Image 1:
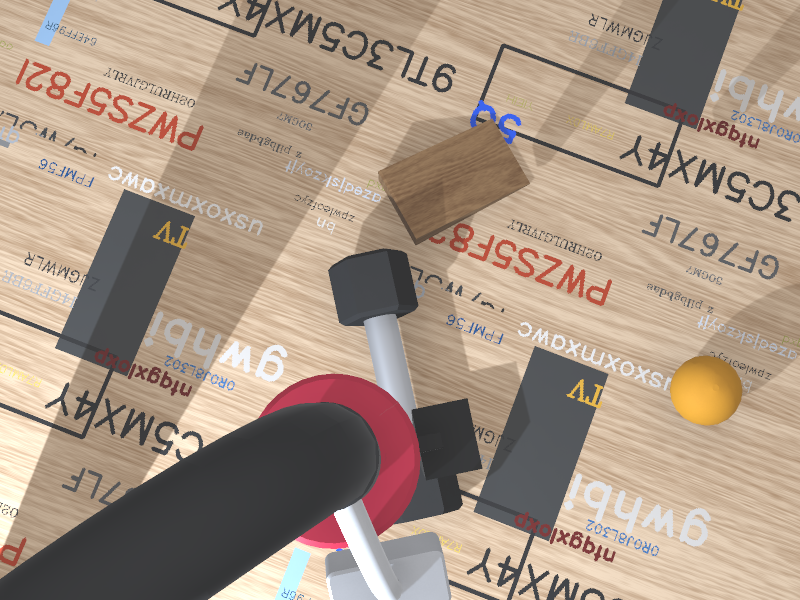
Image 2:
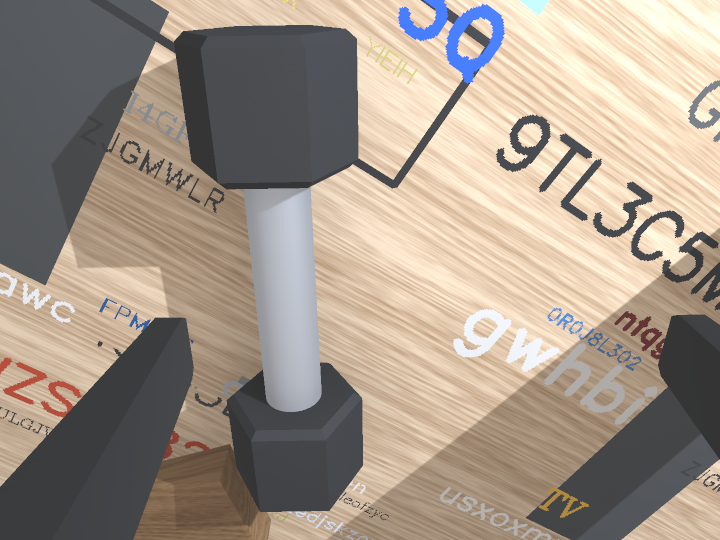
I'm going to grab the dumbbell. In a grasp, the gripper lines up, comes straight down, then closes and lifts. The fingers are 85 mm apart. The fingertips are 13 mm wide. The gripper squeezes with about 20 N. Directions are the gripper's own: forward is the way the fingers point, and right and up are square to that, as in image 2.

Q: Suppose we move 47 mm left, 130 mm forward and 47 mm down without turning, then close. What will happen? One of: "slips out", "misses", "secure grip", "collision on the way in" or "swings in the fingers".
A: secure grip
